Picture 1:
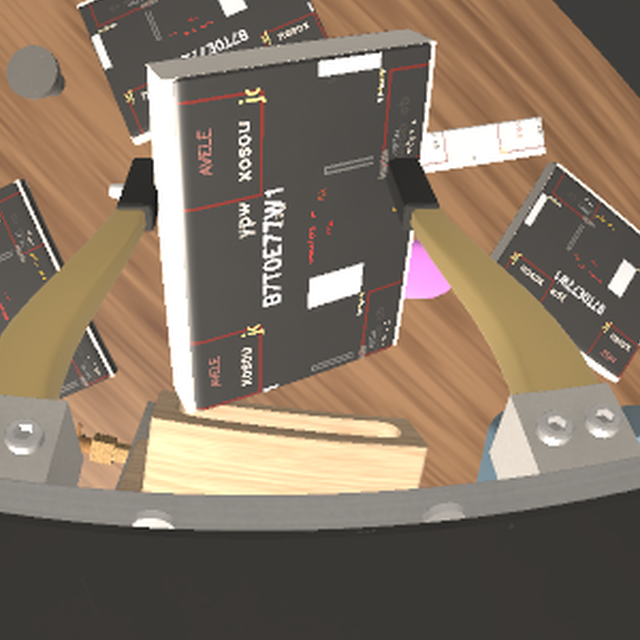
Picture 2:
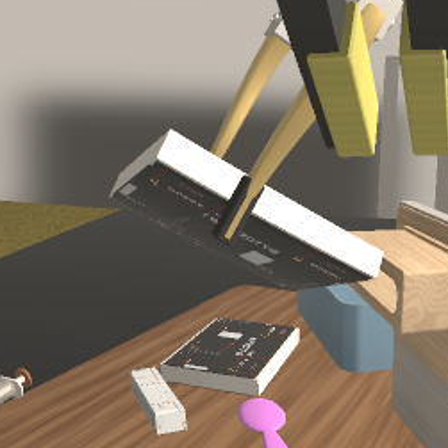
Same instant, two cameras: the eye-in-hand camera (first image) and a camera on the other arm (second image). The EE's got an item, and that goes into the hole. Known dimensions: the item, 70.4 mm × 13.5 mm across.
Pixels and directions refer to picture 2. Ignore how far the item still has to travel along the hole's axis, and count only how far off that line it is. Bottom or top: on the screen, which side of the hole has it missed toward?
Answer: top
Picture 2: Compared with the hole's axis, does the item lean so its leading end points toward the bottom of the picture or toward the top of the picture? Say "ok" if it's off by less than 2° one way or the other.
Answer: down
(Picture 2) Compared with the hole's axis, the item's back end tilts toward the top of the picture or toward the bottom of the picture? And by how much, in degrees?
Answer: up, 25°
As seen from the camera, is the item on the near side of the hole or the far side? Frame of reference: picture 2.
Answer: near
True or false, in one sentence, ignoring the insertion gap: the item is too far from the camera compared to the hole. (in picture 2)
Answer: False, it is not too far from the camera.
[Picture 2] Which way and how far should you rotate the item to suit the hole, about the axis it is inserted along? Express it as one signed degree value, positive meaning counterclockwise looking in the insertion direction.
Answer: -24°
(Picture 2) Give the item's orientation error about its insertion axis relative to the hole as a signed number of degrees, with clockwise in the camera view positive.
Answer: -24°
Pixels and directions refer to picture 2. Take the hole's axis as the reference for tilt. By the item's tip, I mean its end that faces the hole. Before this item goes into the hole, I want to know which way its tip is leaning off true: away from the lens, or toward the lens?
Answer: Away from the lens
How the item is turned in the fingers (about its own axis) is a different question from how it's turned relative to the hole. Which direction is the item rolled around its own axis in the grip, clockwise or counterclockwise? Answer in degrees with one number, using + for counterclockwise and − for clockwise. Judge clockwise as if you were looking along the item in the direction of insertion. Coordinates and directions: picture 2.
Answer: 24
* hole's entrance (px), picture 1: (290, 420)
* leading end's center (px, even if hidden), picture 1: (291, 366)
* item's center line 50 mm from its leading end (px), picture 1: (297, 229)
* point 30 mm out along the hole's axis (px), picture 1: (305, 330)
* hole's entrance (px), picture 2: (369, 277)
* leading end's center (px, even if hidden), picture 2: (331, 272)
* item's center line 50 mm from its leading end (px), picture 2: (237, 223)
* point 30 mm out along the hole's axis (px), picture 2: (306, 280)
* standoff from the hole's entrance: 19 mm
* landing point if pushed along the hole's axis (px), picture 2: (371, 271)
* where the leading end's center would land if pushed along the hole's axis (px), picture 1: (281, 423)
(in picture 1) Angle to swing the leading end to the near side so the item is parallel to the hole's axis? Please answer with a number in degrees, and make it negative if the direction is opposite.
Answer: 30
